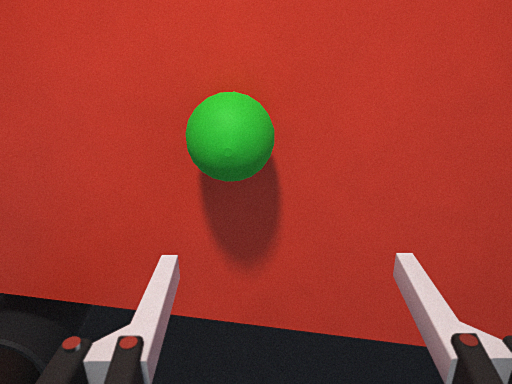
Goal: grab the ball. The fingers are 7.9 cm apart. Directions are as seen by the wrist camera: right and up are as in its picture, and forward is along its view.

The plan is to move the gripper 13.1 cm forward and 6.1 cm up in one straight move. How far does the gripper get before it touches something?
About 11.8 cm

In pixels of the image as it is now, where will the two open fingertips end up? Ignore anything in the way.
(213, 141) and (332, 140)

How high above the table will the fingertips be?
2.9 cm

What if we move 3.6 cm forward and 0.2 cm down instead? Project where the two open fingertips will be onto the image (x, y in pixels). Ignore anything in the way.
(193, 258) and (369, 256)

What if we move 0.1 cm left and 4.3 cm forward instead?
(192, 251) and (362, 249)
